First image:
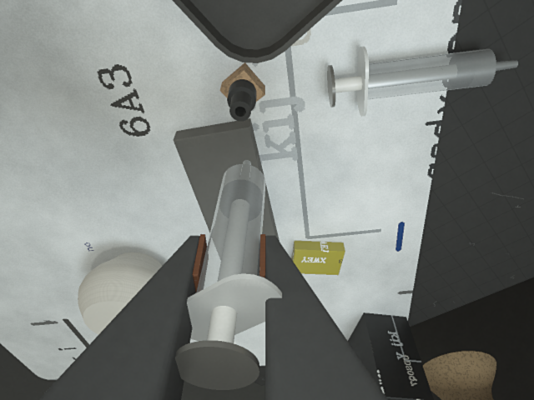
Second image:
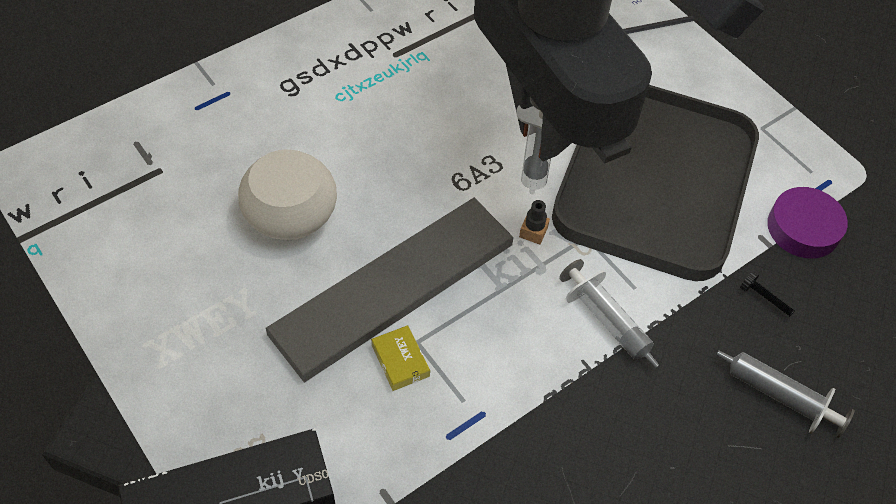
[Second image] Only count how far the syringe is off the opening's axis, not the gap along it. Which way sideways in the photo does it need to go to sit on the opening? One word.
right

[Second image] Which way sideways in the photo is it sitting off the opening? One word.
left

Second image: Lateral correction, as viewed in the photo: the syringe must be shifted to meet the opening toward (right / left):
Right

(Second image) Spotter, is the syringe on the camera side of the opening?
Yes

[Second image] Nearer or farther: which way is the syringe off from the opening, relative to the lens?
Nearer

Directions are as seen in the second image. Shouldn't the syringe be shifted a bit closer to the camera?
No

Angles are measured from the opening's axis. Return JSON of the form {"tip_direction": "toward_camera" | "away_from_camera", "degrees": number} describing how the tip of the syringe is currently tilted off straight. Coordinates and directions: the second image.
{"tip_direction": "toward_camera", "degrees": 2}

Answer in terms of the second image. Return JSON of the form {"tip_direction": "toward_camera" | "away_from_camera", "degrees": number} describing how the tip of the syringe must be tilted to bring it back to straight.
{"tip_direction": "away_from_camera", "degrees": 2}
